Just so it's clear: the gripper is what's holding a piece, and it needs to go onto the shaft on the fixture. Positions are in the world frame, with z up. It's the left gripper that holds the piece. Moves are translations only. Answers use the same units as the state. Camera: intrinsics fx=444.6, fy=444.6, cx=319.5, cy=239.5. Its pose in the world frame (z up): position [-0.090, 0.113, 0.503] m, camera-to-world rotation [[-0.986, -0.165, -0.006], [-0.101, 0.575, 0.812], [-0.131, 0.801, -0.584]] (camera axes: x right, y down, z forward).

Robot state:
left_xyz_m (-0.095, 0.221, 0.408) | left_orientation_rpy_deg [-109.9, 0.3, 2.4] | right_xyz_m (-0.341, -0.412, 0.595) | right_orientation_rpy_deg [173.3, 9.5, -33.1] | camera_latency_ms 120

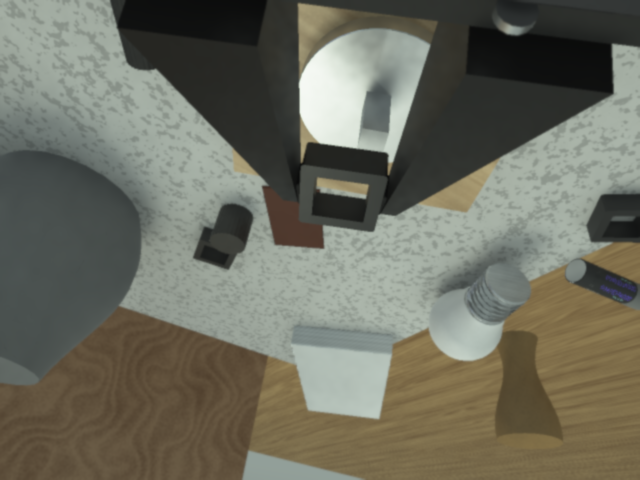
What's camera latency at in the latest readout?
120 ms

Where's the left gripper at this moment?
(-0.095, 0.221, 0.408)
